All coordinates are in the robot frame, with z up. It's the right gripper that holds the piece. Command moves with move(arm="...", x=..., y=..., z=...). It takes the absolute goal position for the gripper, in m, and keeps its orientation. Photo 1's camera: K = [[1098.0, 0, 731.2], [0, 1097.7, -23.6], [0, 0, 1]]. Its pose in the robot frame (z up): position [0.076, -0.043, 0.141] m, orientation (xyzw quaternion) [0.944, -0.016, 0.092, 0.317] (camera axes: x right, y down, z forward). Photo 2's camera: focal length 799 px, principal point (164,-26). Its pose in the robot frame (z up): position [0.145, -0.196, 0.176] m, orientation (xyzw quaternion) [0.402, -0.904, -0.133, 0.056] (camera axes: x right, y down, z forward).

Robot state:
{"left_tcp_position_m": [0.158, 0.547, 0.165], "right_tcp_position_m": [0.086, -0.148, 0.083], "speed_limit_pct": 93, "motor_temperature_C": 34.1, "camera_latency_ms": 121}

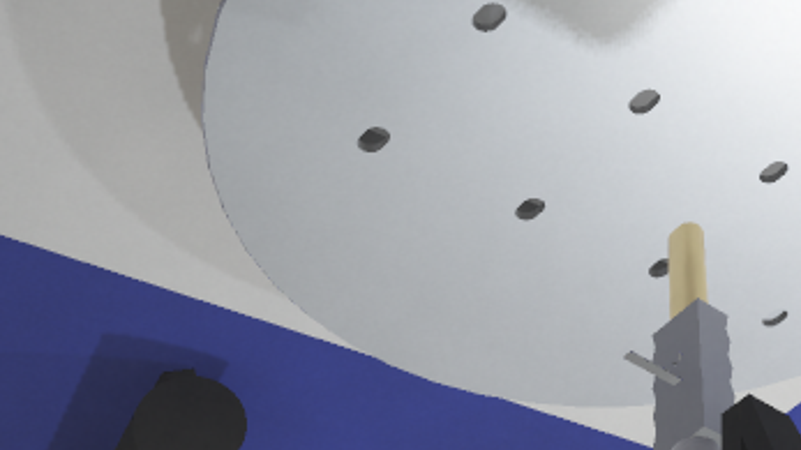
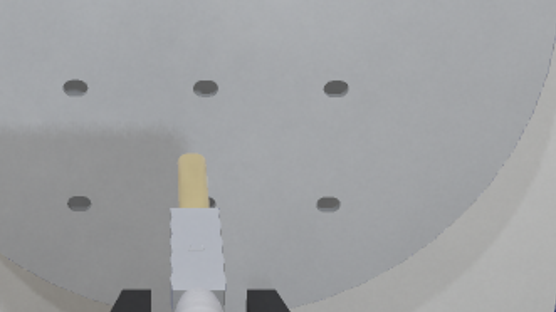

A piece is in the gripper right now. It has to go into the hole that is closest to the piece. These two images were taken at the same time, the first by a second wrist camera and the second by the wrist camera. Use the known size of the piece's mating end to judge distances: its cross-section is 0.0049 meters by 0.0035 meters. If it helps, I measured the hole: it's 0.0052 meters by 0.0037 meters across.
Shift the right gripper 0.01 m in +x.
move(arm="right", x=0.096, y=-0.148, z=0.083)
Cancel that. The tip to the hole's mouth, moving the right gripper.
move(arm="right", x=0.084, y=-0.151, z=0.055)
